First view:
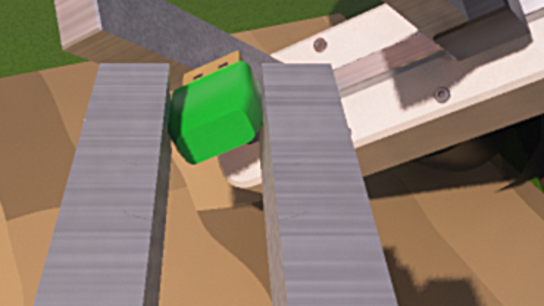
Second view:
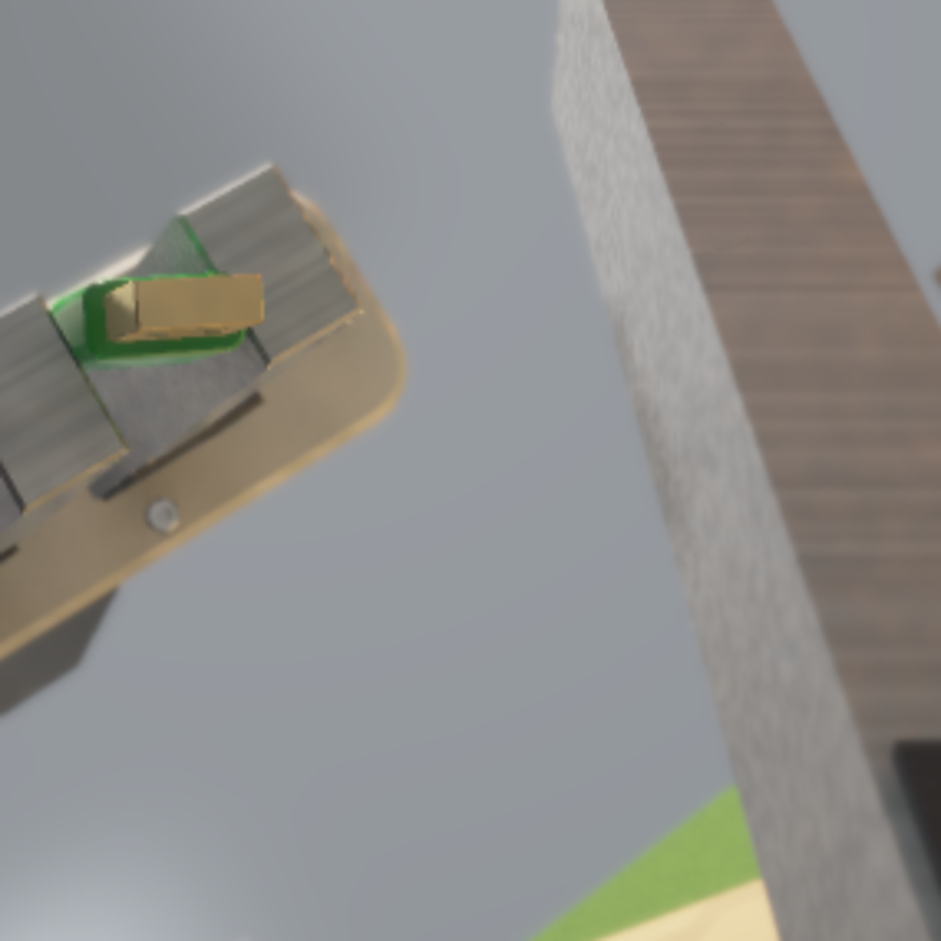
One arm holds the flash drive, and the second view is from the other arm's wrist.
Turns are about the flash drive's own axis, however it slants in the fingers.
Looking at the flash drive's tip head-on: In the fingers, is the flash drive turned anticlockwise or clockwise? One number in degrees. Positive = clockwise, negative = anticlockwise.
+25.0
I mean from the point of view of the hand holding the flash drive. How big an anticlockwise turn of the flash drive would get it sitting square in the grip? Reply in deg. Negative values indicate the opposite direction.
-25.0
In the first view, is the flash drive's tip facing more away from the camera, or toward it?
away
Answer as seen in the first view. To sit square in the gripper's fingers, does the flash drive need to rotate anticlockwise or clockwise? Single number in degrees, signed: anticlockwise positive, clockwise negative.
-25.0
